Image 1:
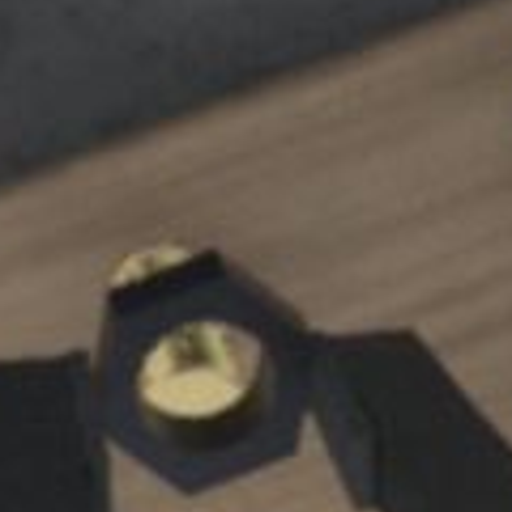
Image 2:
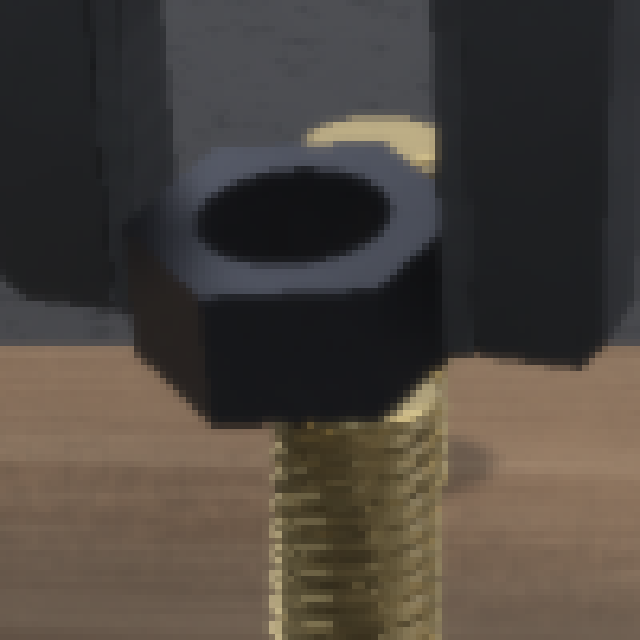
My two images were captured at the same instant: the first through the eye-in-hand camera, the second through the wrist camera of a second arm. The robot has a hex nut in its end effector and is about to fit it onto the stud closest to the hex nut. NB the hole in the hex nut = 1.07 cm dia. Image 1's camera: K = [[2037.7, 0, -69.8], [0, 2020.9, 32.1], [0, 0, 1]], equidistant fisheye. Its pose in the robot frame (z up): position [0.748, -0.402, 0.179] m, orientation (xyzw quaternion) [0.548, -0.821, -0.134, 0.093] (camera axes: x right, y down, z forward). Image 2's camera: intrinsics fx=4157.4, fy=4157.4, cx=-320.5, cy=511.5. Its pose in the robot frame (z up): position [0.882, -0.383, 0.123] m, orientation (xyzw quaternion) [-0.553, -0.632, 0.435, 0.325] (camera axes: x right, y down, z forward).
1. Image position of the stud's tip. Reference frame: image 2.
[355, 389]
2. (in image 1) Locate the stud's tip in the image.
[192, 416]
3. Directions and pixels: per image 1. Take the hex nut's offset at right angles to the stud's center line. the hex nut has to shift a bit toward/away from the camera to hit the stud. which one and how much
away, 9.3 mm
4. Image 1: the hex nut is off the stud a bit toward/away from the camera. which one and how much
toward, 9.3 mm
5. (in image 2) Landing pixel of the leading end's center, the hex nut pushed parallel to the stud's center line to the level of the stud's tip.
[304, 453]
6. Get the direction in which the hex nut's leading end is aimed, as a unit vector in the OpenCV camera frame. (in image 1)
[0.01, -0.16, 0.99]
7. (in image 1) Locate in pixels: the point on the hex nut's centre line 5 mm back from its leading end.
[202, 374]
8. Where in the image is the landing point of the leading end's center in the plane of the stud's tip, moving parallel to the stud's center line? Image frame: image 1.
[185, 320]
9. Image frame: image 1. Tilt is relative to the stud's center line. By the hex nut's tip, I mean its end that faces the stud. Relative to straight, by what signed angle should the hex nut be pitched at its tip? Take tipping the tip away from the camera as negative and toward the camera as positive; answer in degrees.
+9.6°
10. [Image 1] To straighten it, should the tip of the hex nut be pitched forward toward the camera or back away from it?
The tip should be pitched forward toward the camera.
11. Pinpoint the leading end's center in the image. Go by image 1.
[194, 354]
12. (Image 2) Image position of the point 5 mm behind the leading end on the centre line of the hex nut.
[297, 272]
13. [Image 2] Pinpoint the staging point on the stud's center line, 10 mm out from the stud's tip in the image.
[355, 226]
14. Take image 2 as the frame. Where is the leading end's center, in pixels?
[303, 350]
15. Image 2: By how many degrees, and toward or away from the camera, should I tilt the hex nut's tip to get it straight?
9.2 degrees, toward the camera.
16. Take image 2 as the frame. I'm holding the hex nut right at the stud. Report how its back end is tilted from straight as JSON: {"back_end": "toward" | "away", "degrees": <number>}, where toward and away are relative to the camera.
{"back_end": "toward", "degrees": 9.2}
